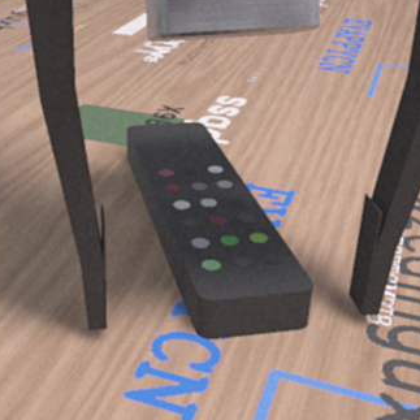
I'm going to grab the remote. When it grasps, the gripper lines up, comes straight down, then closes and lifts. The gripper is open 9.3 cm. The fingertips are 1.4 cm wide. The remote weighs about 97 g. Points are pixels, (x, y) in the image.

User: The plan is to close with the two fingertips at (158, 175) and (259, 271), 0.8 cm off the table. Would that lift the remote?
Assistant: No
